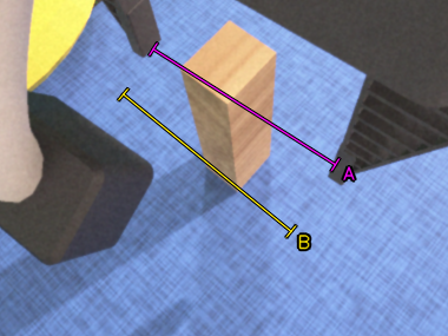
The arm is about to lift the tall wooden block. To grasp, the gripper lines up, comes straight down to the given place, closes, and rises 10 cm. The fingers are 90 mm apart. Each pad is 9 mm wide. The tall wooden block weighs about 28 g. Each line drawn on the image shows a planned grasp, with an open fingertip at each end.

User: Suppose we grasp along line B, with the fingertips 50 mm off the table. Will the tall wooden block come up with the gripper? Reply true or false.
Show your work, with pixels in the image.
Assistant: Open fingertips: (123, 94) and (291, 231)
Way in: clear.
Between the pads: nothing. They close 5 mm to the side of it.
Answer: false
